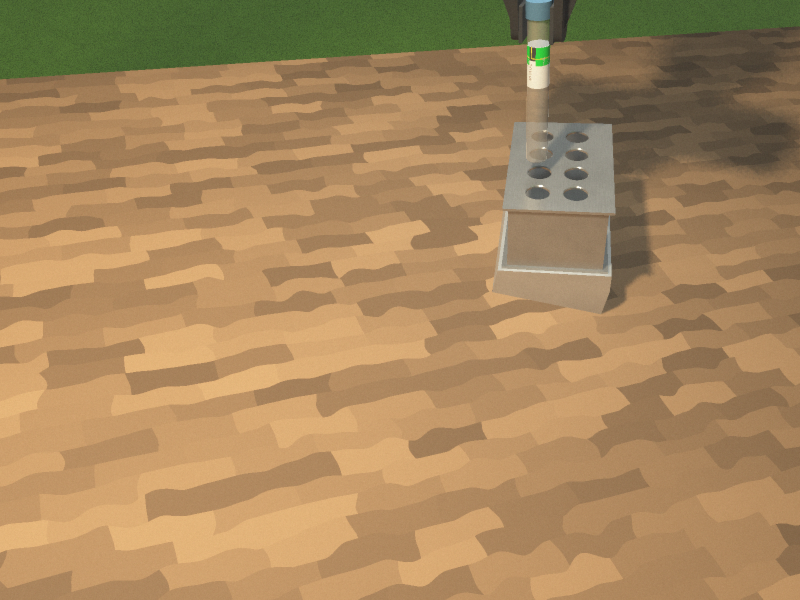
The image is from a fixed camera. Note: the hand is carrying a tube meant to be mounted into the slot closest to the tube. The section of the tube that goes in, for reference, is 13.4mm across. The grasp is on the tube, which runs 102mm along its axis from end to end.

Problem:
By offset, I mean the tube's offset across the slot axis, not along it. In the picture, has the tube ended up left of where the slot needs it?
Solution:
Yes
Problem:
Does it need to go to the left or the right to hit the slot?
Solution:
right
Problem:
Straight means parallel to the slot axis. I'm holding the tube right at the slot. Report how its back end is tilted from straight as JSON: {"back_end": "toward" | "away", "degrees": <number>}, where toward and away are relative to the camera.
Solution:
{"back_end": "away", "degrees": 3.6}
